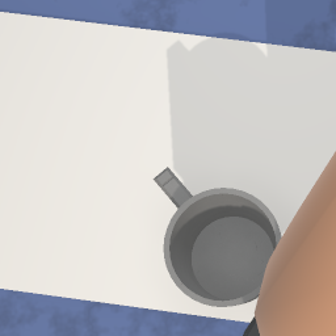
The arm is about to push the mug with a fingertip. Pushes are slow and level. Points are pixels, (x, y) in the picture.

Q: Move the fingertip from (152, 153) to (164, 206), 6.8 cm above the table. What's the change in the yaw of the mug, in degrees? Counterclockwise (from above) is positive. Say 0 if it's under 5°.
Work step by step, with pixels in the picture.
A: In the picture, it goes mostly down.
The center of mass is at (223, 246). Projected to the push's height, it's at (220, 243).
The push's line passes left of the center of mass.
Pushing down, left of the center of mass, turns it counterclockwise.
Answer: 15
